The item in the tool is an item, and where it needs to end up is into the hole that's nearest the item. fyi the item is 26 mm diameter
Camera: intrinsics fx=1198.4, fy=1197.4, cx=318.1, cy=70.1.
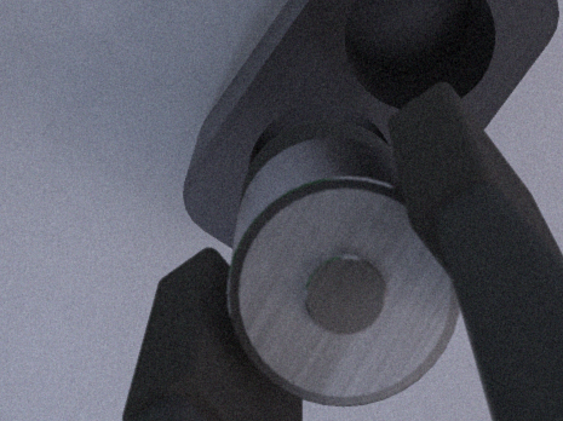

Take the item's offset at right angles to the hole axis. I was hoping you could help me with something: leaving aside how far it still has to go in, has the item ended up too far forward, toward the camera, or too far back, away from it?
forward

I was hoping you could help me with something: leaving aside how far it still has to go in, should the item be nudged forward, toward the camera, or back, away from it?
back

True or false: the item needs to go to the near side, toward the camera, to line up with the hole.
False

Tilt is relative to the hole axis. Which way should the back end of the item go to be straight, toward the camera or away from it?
Away from the camera, by 7°.

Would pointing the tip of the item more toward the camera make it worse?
No

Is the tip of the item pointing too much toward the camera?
No
